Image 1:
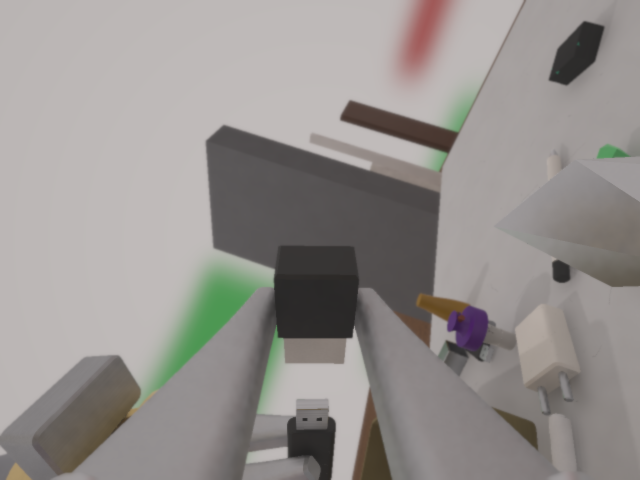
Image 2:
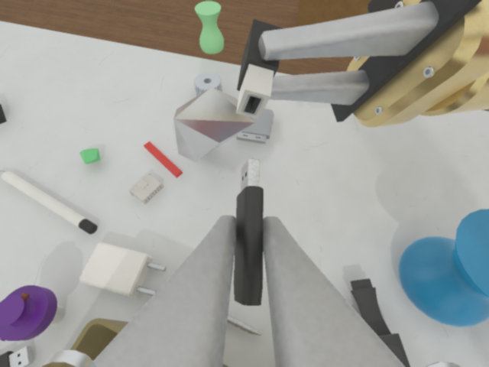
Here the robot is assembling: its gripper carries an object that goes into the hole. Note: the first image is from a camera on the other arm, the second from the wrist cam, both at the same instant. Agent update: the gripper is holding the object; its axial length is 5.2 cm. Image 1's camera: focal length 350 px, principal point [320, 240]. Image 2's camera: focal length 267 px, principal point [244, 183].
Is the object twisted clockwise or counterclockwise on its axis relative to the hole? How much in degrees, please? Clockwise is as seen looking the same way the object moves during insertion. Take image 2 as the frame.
Clockwise, 2 deg
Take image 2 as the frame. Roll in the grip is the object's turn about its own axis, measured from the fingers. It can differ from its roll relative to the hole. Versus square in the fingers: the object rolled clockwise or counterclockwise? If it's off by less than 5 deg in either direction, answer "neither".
Clockwise
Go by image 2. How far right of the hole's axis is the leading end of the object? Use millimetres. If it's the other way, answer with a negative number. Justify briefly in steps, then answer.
Leading end at [250, 164], hole at [252, 105]
Gap along the axis ≈ 28.0 mm
Pushed straight in, it lands at [258, 106]
Its miss has a component of 6.0 px right
Scale that way ≈ 2.25 px/mm
Offset = 6.0 / 2.25 = 2.7 mm
Answer: +2.7
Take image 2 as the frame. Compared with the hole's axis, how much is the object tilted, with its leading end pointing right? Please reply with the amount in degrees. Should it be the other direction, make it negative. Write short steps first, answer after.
Leading end at [250, 164]
50 mm back along its center line: [247, 295]
If it were straight, that would be at [231, 294]
The difference has a component of 15.6 px right
At about 2.83 px/mm, that's 15.6 / 2.83 = 5.5 mm
Its back end leans asin(5.5 / 50) = 6° that way, so its leading end points left
Answer: -6
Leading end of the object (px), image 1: [312, 403]
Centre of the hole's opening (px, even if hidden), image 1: [314, 349]
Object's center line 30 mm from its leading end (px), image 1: [310, 451]
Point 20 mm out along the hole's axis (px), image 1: [313, 384]
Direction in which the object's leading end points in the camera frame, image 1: [0.03, -0.88, -0.48]
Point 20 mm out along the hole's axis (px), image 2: [246, 145]
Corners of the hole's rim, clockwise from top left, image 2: [250, 95], [261, 98], [254, 114], [243, 111]
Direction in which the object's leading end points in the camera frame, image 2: [0.03, -0.95, 0.30]
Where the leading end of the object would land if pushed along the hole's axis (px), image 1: [313, 355]
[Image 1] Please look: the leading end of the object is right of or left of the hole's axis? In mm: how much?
Left, 0.5 mm
